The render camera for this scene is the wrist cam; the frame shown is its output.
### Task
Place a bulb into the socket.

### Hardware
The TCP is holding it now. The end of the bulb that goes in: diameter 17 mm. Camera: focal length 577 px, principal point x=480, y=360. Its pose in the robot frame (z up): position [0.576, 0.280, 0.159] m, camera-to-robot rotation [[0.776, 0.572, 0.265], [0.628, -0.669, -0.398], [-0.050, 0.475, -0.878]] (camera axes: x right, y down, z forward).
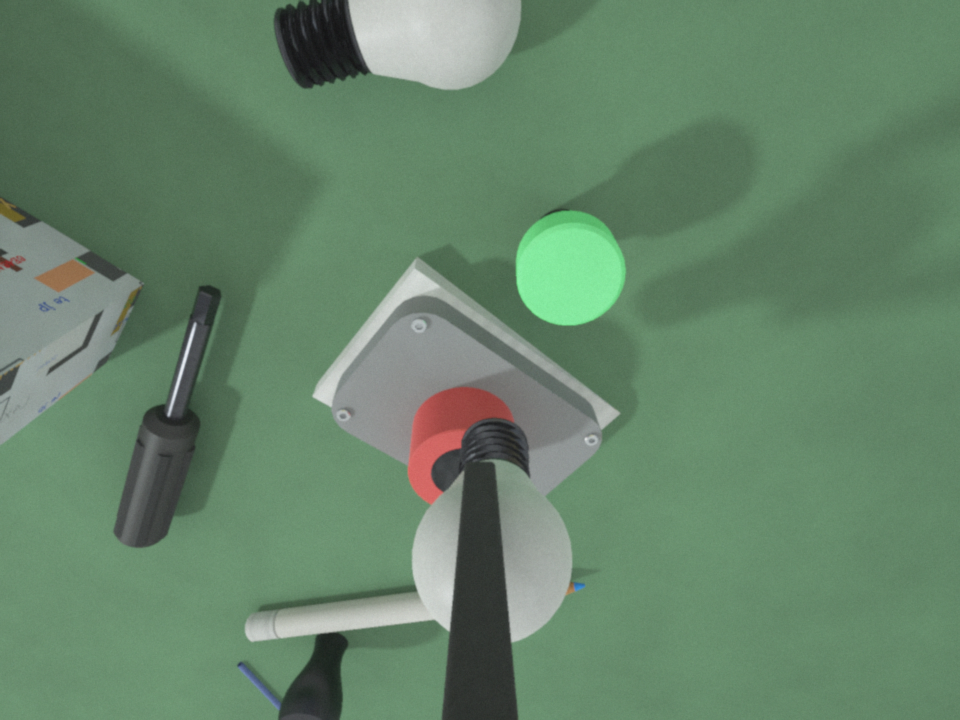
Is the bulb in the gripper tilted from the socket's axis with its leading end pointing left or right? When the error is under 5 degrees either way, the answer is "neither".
neither

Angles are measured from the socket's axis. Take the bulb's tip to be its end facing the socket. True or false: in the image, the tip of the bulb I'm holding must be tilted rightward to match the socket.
False

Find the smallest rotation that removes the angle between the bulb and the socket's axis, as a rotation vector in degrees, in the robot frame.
[0, 5, 0]

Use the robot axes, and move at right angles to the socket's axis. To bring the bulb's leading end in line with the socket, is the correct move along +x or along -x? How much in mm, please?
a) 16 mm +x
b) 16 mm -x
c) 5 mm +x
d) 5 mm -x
c

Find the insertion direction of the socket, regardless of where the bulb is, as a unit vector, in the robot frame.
[-0.11, 0.00, -0.99]

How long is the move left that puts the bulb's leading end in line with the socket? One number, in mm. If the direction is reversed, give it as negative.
8

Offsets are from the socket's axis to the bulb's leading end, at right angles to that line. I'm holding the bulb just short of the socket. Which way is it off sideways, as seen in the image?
Right.

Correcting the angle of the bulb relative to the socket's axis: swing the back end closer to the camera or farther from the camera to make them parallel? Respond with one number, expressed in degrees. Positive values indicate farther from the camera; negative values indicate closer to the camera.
4

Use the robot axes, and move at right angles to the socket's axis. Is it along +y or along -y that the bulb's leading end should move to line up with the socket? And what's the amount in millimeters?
-y, 18 mm

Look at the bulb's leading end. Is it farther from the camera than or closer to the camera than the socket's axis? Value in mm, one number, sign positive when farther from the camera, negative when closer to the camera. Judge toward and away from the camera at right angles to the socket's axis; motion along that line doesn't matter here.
-17

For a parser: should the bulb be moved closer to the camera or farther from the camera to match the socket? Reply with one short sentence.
It should be moved farther from the camera.
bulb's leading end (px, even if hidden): x=494, y=443
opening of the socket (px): x=464, y=473
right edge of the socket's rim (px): x=497, y=471
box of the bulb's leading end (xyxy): [464, 418, 525, 467]
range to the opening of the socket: 16.2 cm
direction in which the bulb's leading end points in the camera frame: [0.04, -0.48, 0.88]
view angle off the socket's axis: 43 degrees
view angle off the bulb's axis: 37 degrees
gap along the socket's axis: 8 mm
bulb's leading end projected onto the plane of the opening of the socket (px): x=493, y=424
